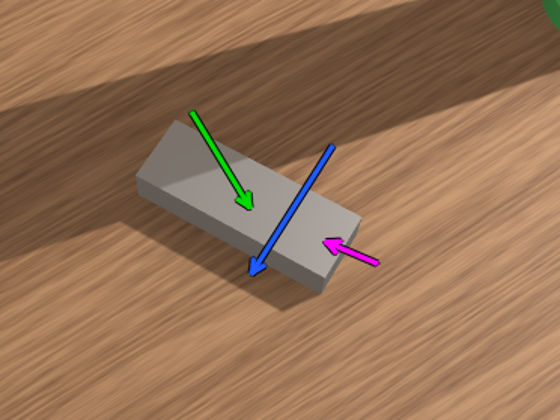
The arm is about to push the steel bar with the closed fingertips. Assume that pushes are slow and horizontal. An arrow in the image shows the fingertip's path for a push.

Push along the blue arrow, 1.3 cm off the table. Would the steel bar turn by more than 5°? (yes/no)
yes
